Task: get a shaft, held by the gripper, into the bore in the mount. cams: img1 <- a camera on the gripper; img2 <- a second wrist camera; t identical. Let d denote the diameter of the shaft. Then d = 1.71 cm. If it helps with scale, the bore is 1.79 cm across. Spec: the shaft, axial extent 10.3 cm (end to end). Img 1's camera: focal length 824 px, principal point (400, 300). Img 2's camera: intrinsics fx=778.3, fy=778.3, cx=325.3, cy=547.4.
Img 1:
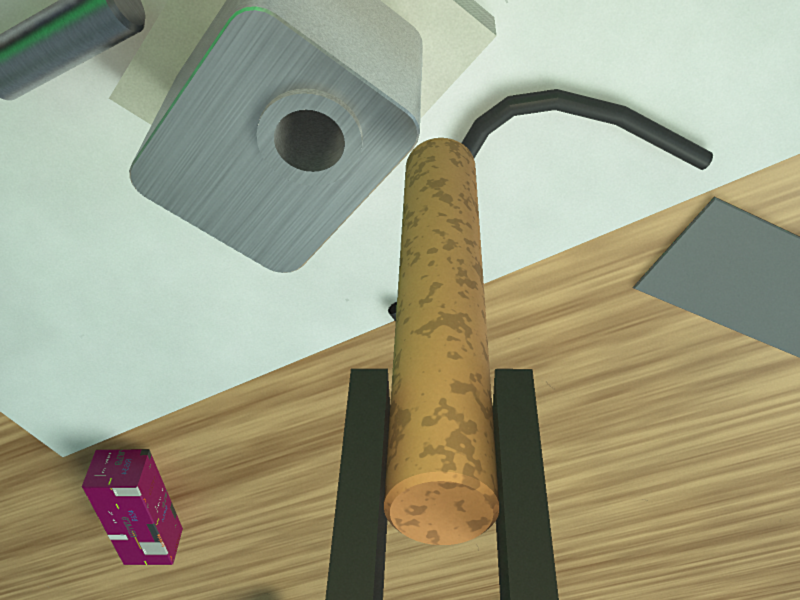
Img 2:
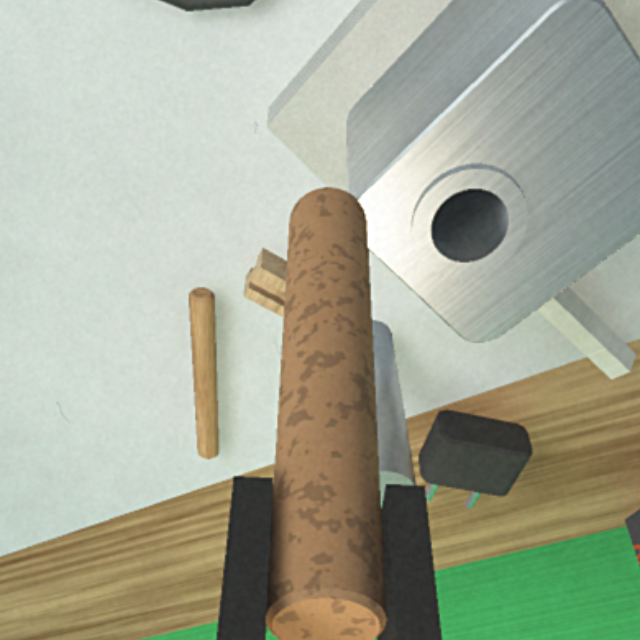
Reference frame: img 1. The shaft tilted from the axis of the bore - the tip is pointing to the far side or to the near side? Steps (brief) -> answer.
If it were straight, the shaft would be seen about 33° from end-on
It's seen about 29° from end-on
Its tail end leans 33 - 29 = 4° to the near side, so its tip points to the far side
So: far side
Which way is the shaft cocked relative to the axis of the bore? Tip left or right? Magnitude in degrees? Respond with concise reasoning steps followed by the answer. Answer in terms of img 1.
Tip at (440, 167)
50 mm back along its center line: (440, 293)
If it were straight, that would be at (440, 304)
The difference has a component of 1.9 px left
At about 5.03 px/mm, that's 1.9 / 5.03 = 0.4 mm
Its tail end leans asin(0.4 / 50) = 0° that way
So: 0 deg
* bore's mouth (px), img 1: (309, 141)
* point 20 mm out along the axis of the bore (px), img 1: (299, 186)
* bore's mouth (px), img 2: (469, 226)
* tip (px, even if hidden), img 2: (328, 222)
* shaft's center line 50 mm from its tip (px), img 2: (327, 376)
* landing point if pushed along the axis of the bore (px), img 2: (328, 204)
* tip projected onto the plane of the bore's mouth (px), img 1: (440, 149)
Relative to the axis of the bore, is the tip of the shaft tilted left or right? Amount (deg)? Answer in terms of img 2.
right, 1 deg
